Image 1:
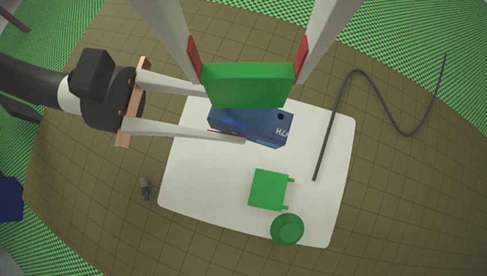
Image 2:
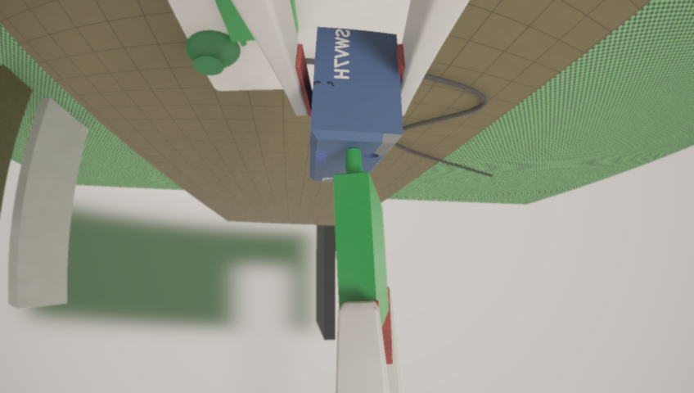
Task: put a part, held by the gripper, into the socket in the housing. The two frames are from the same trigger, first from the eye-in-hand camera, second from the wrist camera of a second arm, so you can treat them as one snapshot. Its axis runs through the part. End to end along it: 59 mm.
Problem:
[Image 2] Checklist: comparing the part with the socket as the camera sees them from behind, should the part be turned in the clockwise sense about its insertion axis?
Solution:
Yes
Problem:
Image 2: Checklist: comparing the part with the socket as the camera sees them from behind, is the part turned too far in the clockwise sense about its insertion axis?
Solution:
No
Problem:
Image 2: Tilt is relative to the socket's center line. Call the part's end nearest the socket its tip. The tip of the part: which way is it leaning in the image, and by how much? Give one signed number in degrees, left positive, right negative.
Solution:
3°
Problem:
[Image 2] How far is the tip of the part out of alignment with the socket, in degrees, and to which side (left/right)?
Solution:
3 degrees, left
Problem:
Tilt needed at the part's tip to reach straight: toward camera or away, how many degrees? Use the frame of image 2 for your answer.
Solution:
Toward, 5°
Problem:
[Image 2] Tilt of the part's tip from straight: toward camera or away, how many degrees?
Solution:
Away, 5°
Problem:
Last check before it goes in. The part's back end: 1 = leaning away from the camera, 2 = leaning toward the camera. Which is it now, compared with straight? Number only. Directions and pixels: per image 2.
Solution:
2
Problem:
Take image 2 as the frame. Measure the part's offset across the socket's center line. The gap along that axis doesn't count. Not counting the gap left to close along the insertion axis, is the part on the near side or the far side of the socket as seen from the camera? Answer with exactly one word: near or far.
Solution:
near
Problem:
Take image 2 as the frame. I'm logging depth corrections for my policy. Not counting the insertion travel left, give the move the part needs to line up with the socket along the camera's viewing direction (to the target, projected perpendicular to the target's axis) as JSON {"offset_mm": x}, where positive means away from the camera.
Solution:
{"offset_mm": 8.4}
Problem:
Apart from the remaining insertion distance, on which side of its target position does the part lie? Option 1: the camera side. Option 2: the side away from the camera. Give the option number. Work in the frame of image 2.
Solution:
1
